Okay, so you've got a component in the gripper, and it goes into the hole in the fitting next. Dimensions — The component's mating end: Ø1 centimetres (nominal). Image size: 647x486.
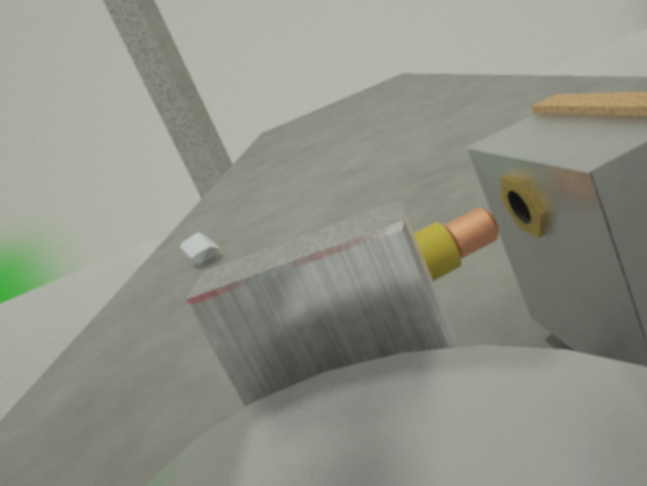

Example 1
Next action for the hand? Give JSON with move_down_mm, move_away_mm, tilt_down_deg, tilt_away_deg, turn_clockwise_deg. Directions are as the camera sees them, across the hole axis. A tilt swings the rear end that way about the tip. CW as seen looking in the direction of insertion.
{"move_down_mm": 0.0, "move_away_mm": 0.1, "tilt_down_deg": 0, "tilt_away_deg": 0, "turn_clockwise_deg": 0}

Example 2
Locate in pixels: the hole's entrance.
(519, 207)

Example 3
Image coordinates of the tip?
(491, 221)

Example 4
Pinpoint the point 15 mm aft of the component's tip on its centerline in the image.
(444, 246)

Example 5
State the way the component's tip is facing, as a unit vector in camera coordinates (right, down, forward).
[0.89, -0.41, 0.19]

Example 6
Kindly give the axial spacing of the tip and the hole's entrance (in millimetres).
9.3 mm

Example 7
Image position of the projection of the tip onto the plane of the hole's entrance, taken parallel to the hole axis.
(519, 207)
